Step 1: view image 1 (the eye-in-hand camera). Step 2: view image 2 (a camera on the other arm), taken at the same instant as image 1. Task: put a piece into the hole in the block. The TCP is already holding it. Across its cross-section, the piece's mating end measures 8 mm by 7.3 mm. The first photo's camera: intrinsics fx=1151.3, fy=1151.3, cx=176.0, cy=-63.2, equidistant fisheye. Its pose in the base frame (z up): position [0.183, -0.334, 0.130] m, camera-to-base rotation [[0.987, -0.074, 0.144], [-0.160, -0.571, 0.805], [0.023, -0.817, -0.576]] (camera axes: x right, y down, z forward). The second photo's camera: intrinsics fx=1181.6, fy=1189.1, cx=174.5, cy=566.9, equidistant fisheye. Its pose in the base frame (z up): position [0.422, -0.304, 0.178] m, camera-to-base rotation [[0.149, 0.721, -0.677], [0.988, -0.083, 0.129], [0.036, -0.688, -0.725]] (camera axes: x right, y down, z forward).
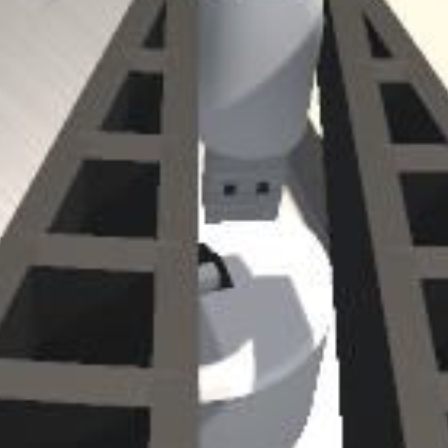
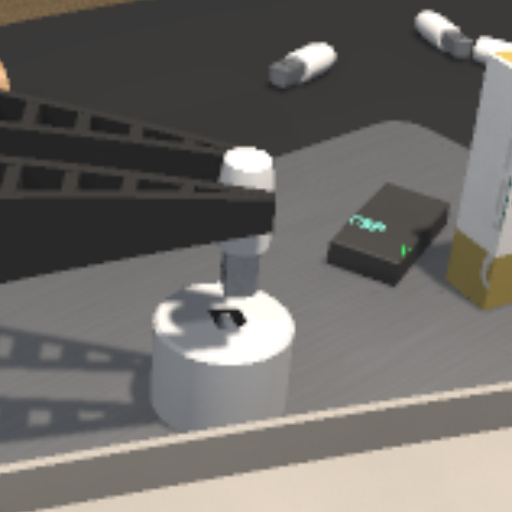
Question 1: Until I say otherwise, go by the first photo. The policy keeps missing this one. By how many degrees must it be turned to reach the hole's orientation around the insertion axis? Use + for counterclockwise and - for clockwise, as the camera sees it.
11°

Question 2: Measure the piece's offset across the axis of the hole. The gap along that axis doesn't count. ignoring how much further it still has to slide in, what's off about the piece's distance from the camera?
it's too far

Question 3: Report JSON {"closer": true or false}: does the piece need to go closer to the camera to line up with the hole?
{"closer": true}

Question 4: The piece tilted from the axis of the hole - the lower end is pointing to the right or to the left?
left

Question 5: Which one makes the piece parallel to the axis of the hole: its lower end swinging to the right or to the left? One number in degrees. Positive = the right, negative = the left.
2
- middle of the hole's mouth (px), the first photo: (190, 270)
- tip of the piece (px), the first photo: (236, 198)
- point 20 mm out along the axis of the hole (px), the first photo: (196, 152)
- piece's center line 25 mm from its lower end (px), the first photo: (258, 25)
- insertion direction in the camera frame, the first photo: [-0.02, 0.82, 0.58]
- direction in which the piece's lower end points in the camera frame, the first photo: [-0.05, 0.81, 0.58]
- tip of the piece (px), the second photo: (238, 288)
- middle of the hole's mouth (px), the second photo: (228, 318)
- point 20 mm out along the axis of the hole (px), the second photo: (234, 243)
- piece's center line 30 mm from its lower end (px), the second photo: (247, 170)
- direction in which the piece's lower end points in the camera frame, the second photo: [-0.03, 0.67, 0.74]
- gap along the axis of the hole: 11.3 mm
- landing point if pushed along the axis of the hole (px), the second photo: (235, 330)
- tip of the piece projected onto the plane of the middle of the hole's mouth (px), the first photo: (231, 262)
